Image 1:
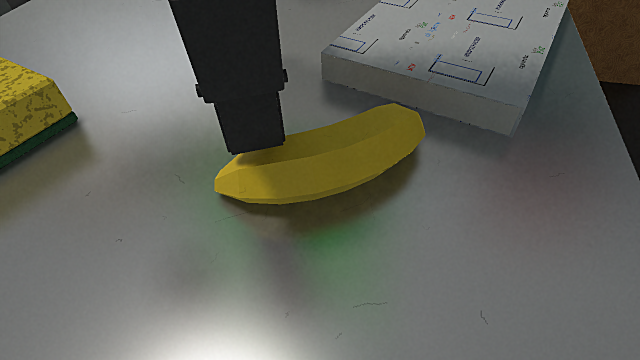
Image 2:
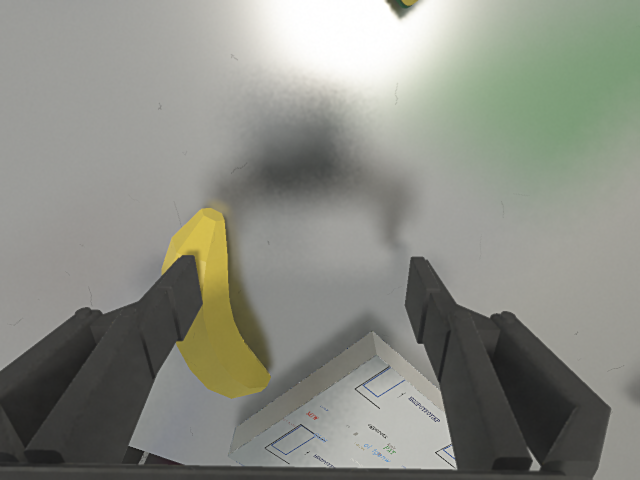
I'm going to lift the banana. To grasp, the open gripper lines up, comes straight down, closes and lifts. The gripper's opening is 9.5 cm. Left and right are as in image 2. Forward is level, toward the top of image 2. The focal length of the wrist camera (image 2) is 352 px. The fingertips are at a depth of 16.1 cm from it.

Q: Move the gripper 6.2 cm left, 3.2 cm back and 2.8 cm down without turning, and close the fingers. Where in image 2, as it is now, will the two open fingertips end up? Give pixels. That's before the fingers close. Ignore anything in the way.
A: (115, 300) and (281, 301)

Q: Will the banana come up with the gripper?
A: Yes

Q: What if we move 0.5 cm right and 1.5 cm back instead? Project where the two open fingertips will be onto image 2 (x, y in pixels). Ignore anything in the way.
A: (213, 307) and (413, 308)

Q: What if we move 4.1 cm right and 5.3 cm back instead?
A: (291, 368) and (474, 370)

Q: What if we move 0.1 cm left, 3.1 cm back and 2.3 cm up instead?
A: (190, 368) and (408, 371)

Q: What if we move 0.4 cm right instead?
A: (207, 280) and (415, 282)
